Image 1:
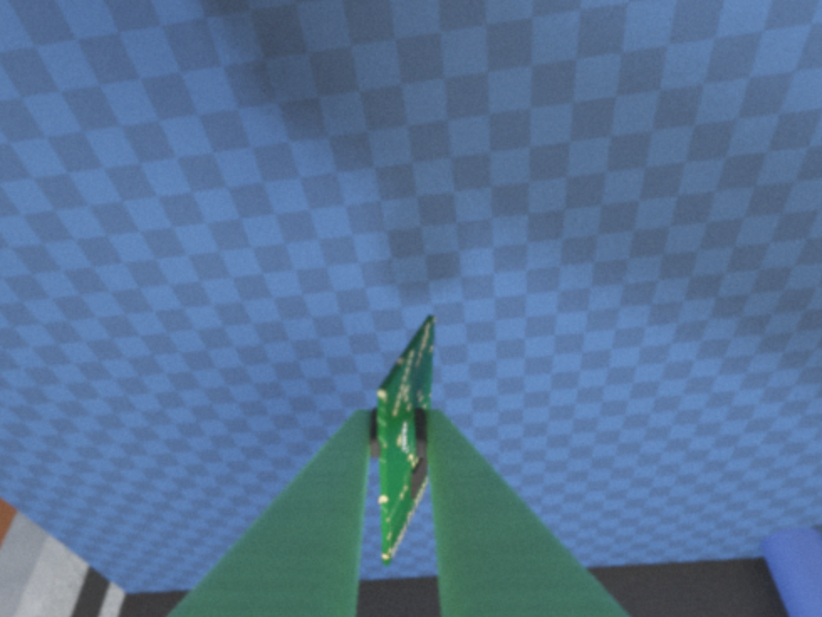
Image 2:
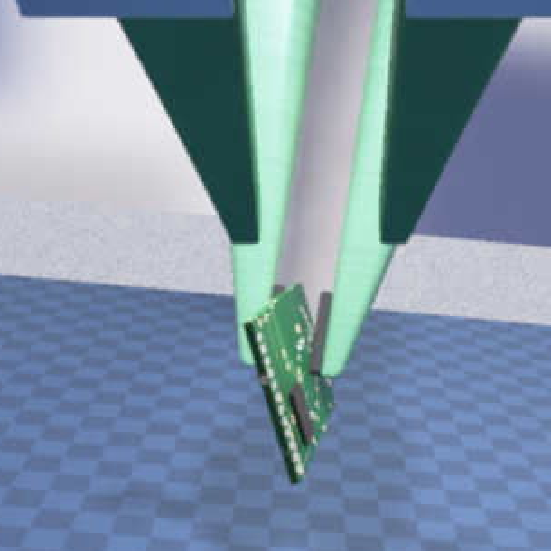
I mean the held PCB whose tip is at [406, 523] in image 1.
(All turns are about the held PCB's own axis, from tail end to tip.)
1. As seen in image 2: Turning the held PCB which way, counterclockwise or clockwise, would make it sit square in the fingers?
Clockwise

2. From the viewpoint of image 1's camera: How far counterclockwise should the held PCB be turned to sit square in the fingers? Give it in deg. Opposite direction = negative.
22.9

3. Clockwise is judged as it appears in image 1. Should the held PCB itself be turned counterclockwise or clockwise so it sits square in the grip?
Counterclockwise
